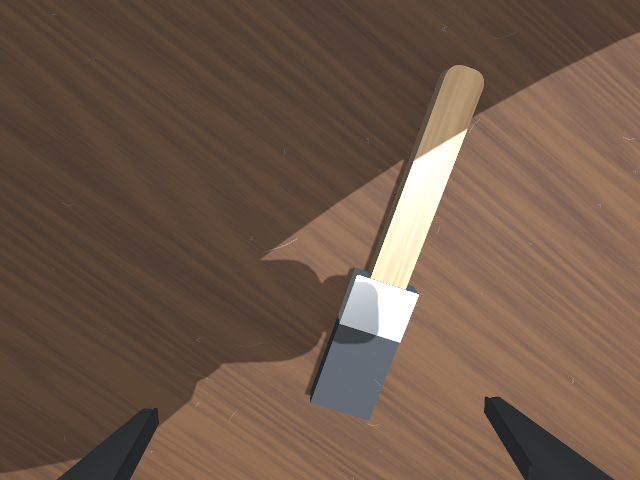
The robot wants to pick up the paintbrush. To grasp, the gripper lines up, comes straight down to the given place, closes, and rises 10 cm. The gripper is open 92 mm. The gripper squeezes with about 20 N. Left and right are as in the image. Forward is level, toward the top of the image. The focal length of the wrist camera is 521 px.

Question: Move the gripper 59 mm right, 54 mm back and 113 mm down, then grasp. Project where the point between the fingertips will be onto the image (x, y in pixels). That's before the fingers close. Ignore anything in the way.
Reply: [432, 388]

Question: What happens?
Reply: A finger hits the paintbrush on the way in.

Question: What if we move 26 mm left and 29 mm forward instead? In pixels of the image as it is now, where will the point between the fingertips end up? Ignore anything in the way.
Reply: [225, 314]

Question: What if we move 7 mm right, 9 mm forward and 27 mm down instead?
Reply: [342, 341]

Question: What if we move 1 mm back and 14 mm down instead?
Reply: [320, 389]

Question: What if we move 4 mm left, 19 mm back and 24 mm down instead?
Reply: [307, 424]
